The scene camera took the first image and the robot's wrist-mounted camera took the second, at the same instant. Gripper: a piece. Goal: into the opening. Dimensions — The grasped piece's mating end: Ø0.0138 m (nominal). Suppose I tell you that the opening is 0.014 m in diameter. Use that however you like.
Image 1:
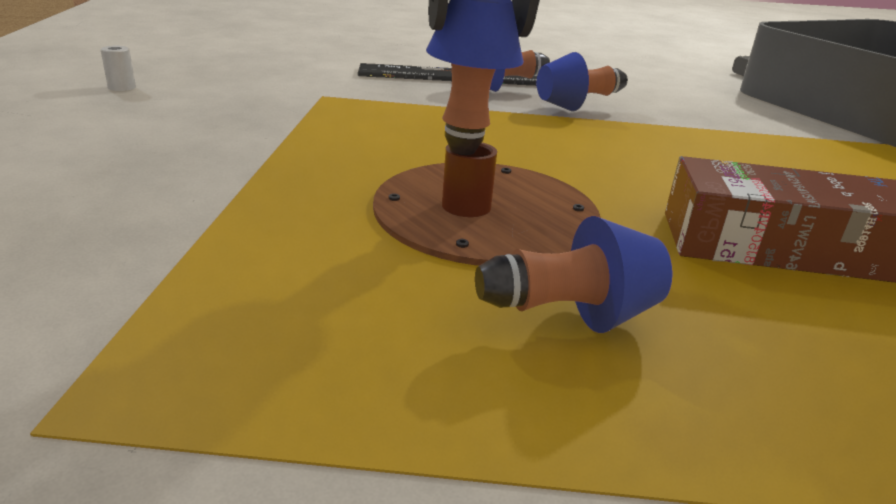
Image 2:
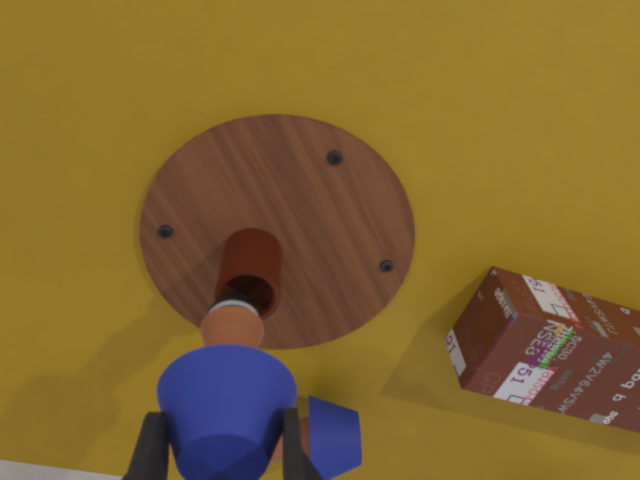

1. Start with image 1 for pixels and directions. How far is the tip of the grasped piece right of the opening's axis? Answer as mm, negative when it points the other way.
-3.2
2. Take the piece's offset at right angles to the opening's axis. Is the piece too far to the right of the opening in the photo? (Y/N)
N
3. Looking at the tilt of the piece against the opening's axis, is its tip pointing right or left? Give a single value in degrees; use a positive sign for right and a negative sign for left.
-3
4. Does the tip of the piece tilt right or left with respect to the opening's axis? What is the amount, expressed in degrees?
3 degrees left
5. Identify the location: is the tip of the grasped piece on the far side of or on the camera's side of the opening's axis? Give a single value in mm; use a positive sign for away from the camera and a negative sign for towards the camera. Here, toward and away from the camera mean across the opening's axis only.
-2.8
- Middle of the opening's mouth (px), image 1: (471, 149)
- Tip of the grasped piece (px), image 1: (462, 150)
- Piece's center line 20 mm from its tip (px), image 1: (469, 94)
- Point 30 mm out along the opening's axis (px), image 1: (479, 63)
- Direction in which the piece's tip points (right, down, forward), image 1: [-0.11, 0.86, 0.50]
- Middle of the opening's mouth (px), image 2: (247, 297)
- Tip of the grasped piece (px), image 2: (234, 303)
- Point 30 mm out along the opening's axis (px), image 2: (238, 377)
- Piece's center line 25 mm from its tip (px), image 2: (229, 370)
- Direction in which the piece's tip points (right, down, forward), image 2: [-0.08, -0.55, 0.83]
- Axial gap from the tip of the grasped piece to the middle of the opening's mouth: 0.4 mm
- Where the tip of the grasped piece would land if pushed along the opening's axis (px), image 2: (234, 302)
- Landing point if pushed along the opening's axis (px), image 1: (462, 151)
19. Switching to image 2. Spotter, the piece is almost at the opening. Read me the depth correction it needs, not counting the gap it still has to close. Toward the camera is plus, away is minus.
+2.5 mm
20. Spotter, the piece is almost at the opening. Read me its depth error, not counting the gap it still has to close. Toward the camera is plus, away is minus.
-2.5 mm
